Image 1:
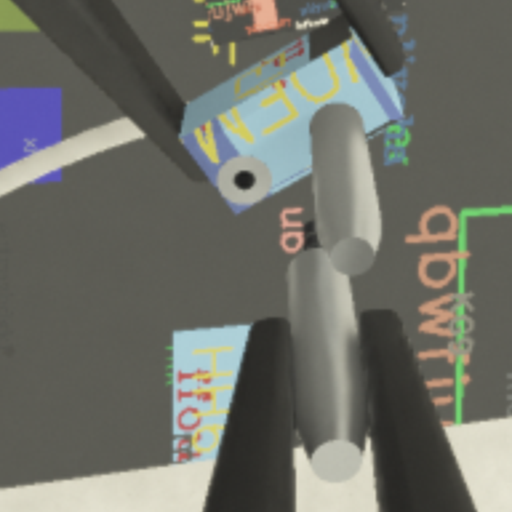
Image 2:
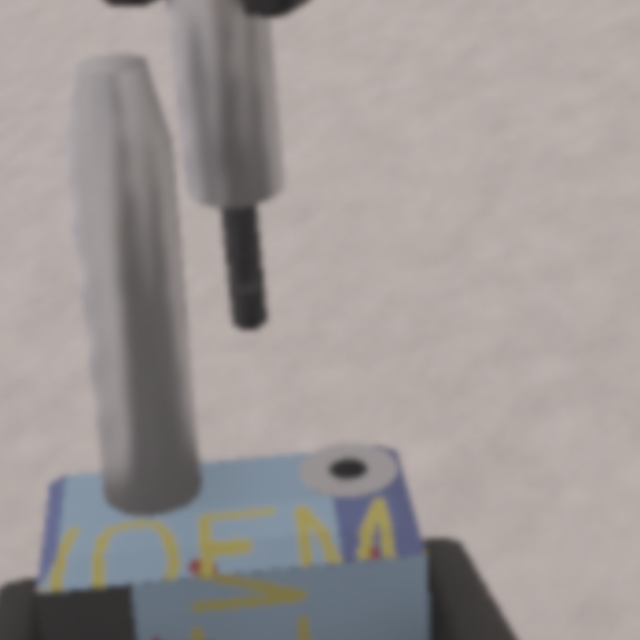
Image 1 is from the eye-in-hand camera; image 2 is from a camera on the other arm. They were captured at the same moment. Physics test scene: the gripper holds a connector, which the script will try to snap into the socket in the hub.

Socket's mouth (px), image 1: (244, 180)
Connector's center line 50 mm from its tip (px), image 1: (334, 436)
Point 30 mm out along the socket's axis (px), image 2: (334, 165)
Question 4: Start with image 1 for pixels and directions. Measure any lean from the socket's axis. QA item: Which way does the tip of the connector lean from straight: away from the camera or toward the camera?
The tip leans 2° away from the camera.
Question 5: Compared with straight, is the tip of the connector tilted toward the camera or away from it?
The tip is tilted 2° away from the camera.
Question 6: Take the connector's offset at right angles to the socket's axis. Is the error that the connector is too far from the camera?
Yes
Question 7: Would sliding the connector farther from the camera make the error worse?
Yes
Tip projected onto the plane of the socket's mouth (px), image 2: (257, 431)
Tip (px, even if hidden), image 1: (312, 228)
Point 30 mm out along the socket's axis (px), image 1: (238, 278)
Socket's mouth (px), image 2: (348, 469)
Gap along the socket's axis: 11.4 mm
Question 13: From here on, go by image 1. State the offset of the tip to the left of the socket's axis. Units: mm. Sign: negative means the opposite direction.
-11.0
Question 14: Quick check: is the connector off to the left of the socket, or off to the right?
It's off to the right.
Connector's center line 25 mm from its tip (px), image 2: (225, 72)
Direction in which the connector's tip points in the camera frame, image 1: [-0.11, -0.33, 0.94]
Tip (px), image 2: (250, 325)
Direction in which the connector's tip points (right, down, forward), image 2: [0.07, 0.92, 0.38]
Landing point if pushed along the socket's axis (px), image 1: (310, 194)
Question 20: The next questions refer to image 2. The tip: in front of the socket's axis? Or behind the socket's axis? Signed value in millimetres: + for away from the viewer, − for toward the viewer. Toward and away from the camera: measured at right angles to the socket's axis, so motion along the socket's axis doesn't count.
7.8
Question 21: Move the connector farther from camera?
No
